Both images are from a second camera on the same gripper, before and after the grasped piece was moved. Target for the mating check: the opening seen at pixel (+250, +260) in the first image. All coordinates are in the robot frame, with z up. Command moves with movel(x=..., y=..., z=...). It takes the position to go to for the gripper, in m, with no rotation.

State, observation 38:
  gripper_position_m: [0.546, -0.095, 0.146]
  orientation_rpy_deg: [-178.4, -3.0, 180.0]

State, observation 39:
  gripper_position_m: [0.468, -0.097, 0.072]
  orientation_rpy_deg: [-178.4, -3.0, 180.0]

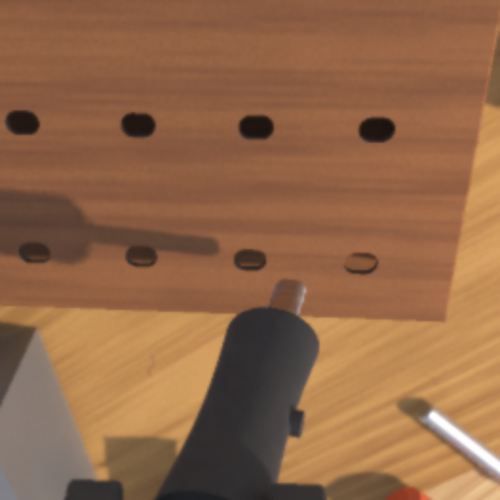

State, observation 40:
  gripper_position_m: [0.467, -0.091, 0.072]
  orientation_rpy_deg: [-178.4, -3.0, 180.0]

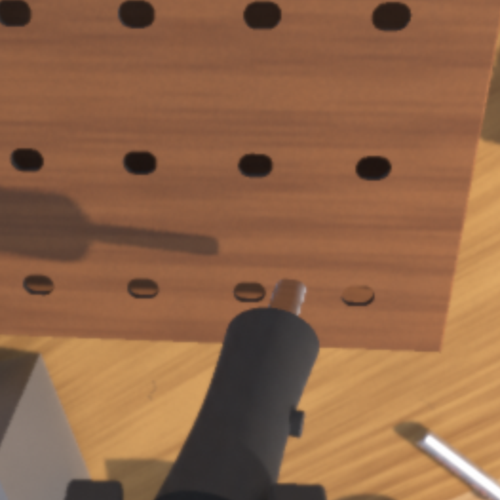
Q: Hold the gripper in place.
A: movel(x=0.467, y=-0.091, z=0.072)

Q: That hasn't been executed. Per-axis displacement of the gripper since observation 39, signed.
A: [-0.001, 0.006, 0.000]

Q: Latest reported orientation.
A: [-178.4, -3.0, 180.0]
